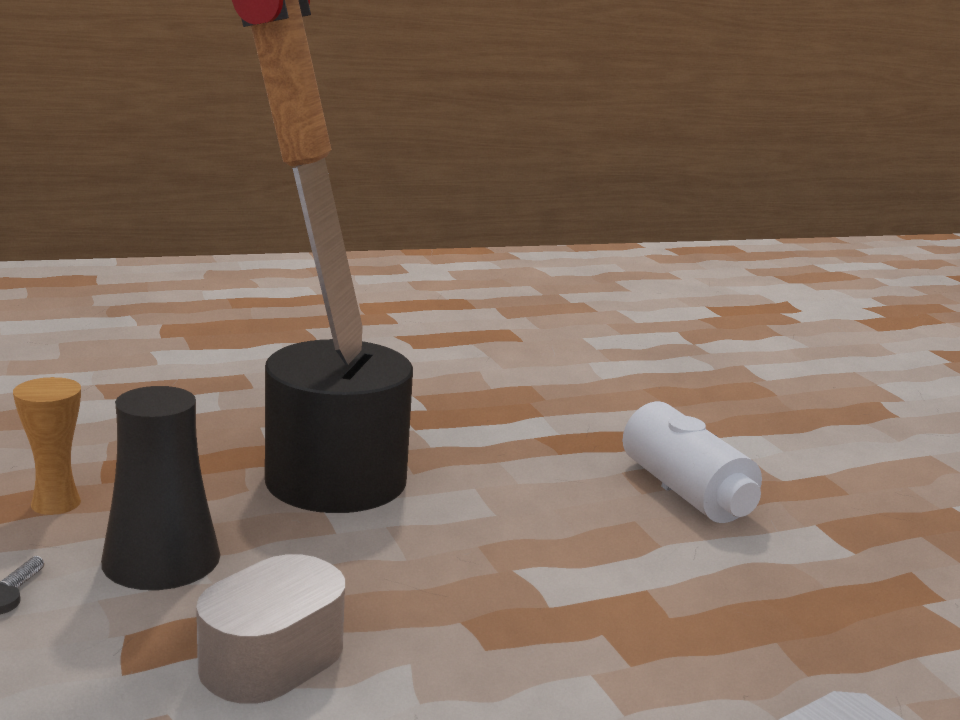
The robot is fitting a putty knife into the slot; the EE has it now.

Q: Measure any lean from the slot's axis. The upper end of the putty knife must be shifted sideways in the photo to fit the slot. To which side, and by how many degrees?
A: Right, 14°
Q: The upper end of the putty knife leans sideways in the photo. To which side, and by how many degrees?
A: Left, 14°
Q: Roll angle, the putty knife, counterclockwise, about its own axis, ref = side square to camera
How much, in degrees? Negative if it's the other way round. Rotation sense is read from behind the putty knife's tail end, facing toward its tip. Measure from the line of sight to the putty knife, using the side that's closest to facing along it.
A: -23
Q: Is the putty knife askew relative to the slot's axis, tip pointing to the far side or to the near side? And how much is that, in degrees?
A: near side, 3 deg
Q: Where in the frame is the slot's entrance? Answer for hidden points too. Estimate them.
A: (357,365)
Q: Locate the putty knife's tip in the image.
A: (353,357)
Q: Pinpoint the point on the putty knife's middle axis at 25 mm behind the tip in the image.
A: (339,294)
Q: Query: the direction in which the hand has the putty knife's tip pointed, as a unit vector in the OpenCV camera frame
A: [0.17, 0.93, 0.32]
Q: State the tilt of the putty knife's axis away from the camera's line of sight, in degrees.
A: 73 deg
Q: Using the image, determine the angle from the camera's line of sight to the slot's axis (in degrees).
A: 68 deg
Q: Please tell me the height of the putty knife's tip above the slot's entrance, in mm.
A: 2.7 mm
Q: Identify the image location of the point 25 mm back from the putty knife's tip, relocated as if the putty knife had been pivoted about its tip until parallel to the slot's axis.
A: (356,294)
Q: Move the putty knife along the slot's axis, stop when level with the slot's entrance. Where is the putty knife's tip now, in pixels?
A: (353,364)
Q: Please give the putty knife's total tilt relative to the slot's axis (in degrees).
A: 15 deg
